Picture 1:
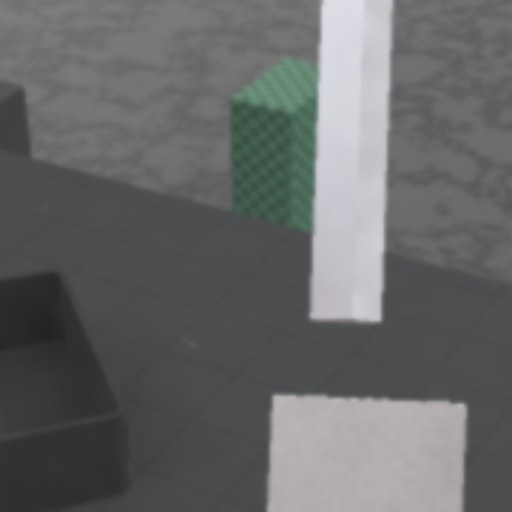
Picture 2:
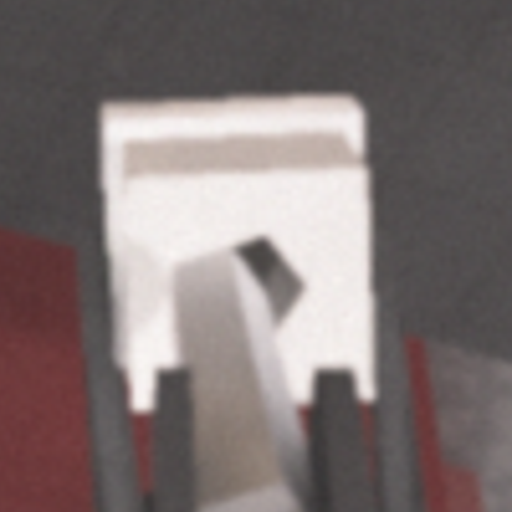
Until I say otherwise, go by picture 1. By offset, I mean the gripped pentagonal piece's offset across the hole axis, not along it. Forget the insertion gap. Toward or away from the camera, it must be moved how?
Toward the camera

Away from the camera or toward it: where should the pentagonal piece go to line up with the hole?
Toward it

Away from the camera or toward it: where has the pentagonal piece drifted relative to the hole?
Away from it

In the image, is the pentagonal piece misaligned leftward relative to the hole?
Yes

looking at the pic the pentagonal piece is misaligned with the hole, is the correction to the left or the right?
to the right

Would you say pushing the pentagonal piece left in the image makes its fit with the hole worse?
Yes
